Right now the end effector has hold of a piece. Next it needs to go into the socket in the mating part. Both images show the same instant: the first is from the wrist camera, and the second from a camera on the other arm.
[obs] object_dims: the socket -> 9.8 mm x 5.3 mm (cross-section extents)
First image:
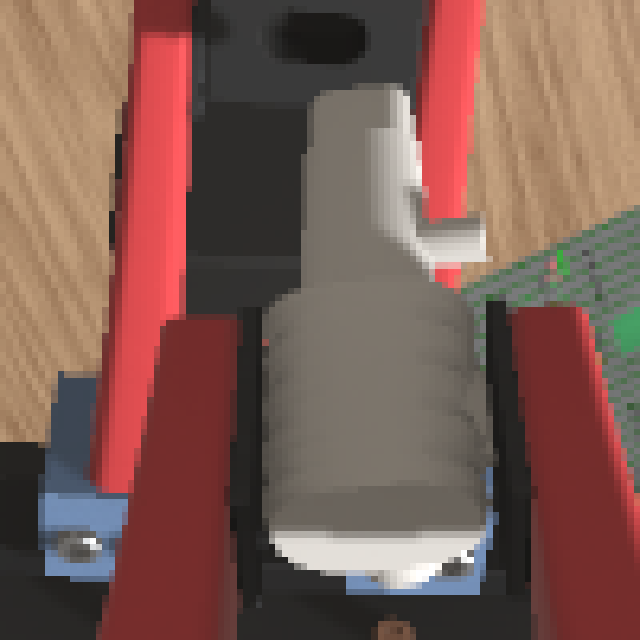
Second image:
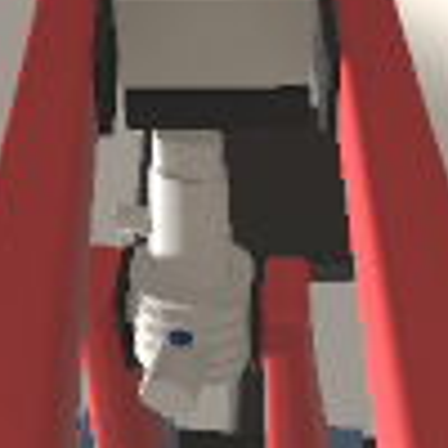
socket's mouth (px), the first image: [314, 38]
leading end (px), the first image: [360, 103]
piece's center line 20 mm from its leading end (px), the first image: [367, 287]
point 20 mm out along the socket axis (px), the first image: [318, 159]
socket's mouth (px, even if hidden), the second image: [216, 78]
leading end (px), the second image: [187, 134]
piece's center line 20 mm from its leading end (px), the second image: [190, 247]
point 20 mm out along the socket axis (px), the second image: [218, 174]
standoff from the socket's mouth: 11 mm
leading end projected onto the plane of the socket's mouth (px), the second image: [183, 77]
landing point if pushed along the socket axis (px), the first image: [355, 37]
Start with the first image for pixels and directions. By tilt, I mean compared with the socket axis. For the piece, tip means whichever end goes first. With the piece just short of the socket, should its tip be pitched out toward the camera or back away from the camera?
Back away from the camera
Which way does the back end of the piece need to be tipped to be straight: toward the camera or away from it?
The back end needs to be tipped toward the camera.
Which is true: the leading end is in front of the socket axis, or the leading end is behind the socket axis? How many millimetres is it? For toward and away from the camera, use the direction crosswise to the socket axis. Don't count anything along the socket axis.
0 mm
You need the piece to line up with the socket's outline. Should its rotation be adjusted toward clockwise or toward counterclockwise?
It should be adjusted toward clockwise.
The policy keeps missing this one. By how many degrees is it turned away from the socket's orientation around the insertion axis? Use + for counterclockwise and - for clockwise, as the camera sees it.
13.6°
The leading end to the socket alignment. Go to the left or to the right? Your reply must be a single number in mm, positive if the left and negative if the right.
+4
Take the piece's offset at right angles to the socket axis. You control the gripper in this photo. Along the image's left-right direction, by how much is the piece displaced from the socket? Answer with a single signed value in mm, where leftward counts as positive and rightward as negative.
-4 mm
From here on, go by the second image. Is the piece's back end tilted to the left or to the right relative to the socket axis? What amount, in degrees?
0.7 deg left
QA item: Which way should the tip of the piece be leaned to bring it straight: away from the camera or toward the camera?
The tip should be leaned 14.4° toward the camera.
